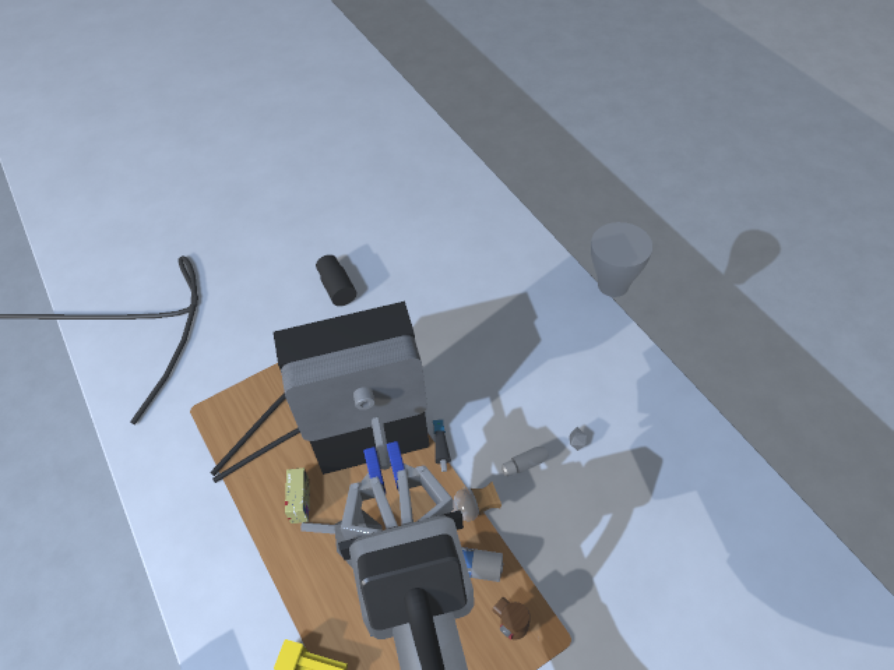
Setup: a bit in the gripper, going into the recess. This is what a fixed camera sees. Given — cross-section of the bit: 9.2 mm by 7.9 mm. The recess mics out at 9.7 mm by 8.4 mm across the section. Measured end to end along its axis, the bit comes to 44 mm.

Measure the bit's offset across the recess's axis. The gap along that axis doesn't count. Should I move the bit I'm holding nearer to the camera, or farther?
I should move it farther.
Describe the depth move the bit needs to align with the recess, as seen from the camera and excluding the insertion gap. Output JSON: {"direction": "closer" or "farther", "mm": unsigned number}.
{"direction": "farther", "mm": 3}
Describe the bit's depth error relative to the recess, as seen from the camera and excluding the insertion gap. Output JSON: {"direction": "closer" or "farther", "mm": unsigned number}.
{"direction": "closer", "mm": 3}
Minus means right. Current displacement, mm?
-6 mm
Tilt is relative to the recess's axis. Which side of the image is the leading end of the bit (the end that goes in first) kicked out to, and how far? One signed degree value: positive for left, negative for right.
-2°
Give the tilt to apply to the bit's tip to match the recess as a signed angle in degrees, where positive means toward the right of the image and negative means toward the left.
-2°
